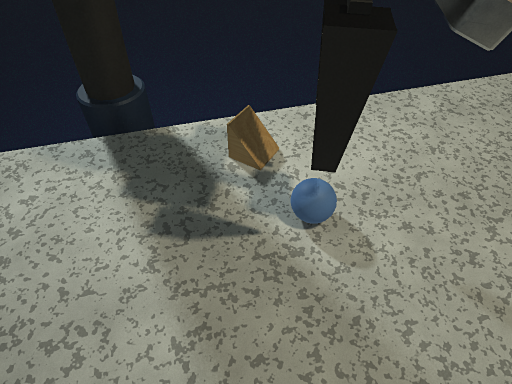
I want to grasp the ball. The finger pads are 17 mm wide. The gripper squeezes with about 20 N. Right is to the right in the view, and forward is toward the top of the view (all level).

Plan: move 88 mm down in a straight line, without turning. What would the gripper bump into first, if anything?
Nothing
